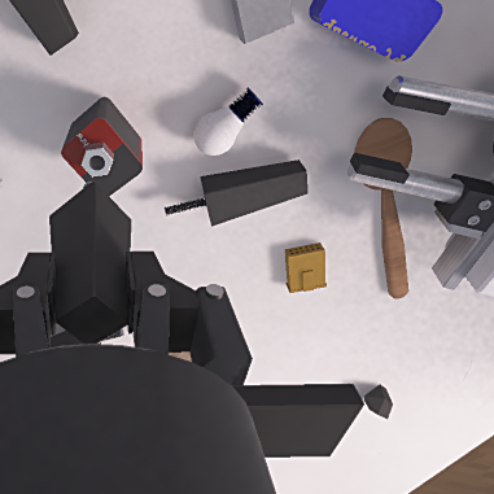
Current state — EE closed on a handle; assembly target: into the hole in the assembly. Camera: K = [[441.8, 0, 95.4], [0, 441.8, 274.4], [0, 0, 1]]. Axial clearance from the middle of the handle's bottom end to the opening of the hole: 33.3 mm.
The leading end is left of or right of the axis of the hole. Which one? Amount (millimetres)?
0.9 mm left
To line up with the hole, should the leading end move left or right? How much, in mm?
0.9 mm right
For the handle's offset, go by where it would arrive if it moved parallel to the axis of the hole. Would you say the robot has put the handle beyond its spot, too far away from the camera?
No
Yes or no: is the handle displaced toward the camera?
Yes
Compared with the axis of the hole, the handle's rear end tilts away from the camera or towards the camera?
Away
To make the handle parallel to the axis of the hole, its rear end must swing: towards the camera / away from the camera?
Towards
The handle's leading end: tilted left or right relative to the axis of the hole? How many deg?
6° left
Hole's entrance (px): x=97, y=163
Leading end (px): x=90, y=188
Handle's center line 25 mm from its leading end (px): x=90, y=222
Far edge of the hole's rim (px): x=95, y=170
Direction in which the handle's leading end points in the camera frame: [-0.02, -0.64, 0.77]
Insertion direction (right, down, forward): [0.08, -0.60, 0.79]
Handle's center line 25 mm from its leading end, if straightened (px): x=84, y=219
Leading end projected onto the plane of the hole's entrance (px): x=96, y=155
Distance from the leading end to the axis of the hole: 3.5 mm
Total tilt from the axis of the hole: 6°
